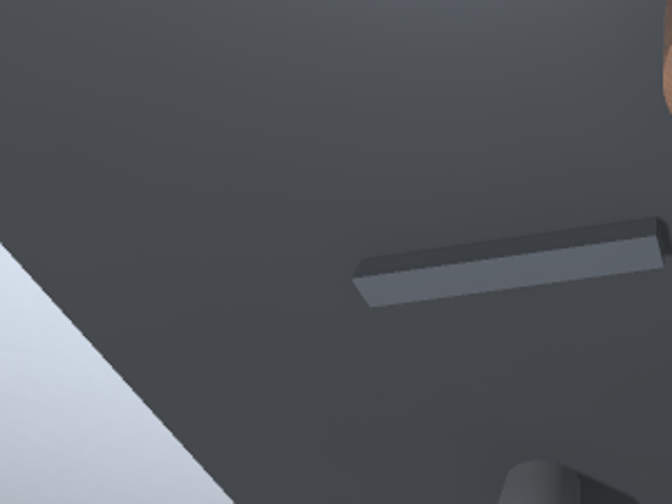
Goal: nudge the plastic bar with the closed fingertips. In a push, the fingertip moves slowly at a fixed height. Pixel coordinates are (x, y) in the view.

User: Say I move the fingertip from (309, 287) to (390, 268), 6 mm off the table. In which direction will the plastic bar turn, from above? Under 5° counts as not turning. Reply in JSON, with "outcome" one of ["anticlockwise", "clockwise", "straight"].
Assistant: {"outcome": "straight"}
